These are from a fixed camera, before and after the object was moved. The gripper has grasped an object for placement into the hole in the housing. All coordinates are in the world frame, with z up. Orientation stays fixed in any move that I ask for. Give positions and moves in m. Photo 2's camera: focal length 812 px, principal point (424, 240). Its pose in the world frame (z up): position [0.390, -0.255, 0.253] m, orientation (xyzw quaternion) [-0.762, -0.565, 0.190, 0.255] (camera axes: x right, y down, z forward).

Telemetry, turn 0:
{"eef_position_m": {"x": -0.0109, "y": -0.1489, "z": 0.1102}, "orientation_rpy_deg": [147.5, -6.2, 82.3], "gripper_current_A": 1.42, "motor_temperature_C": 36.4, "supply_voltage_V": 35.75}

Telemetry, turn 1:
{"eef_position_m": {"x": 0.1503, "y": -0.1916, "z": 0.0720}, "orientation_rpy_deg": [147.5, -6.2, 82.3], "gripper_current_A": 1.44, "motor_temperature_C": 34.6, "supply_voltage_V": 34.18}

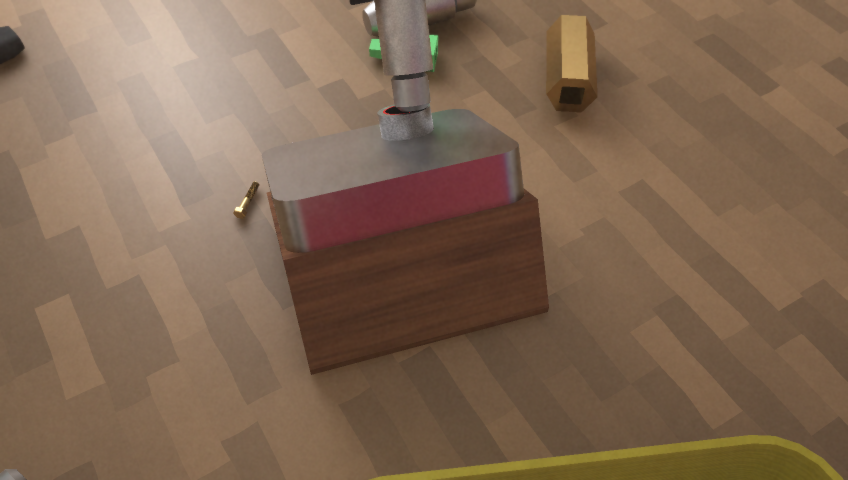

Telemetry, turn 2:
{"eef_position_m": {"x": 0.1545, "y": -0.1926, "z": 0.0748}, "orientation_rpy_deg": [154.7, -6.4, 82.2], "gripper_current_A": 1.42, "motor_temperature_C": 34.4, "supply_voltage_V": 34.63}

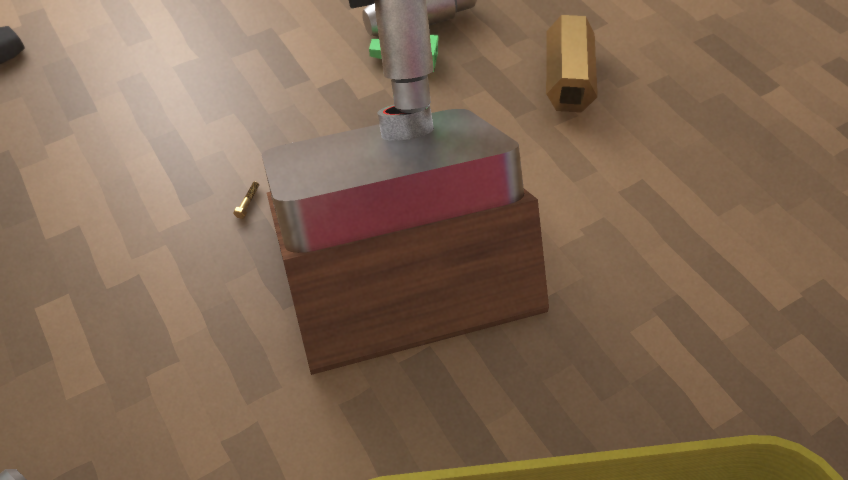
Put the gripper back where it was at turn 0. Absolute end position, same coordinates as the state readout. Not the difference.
{"x": -0.0109, "y": -0.1489, "z": 0.1102}

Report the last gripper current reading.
1.42 A

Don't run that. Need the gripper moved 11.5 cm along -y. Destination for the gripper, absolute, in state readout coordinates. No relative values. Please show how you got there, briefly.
Now at {"x": 0.1545, "y": -0.1926, "z": 0.0748}
Move by {"x": 0.0000, "y": -0.1150, "z": 0.0000}
x: 0.1545 + 0.0000 = 0.1545
y: -0.1926 - 0.1150 = -0.3076
z: 0.0748 + 0.0000 = 0.0748
Final answer: {"x": 0.1545, "y": -0.3076, "z": 0.0748}
